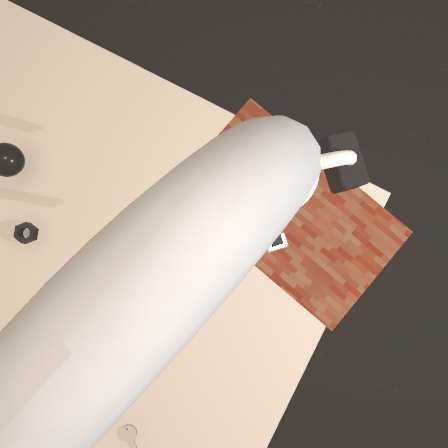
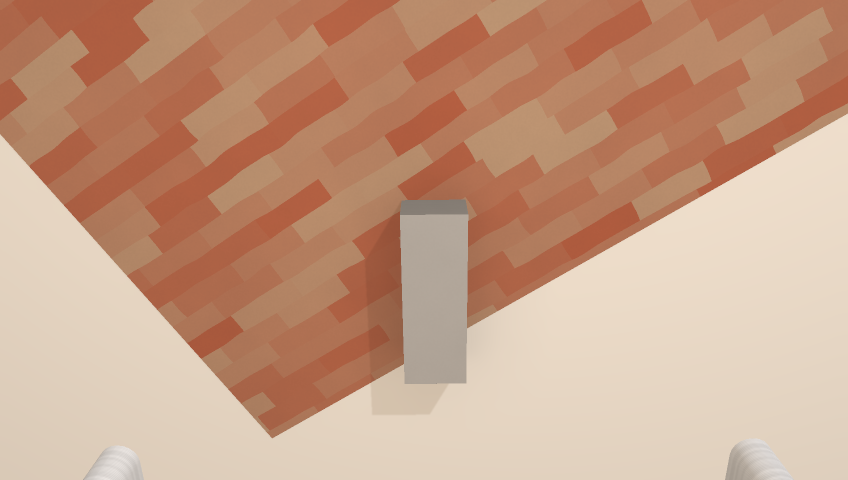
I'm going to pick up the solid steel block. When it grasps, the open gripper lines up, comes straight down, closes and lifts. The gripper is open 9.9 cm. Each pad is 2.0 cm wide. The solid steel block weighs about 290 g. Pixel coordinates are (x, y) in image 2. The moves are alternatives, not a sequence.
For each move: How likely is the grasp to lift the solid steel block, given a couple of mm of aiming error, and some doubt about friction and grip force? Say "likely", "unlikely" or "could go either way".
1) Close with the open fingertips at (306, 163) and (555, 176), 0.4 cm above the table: unlikely
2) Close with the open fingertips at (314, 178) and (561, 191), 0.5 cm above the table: could go either way
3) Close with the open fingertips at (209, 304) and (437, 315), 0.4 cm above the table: unlikely
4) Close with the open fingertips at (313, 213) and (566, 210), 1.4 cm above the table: likely
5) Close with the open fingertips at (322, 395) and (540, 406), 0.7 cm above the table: unlikely
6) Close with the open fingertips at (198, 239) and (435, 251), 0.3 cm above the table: unlikely
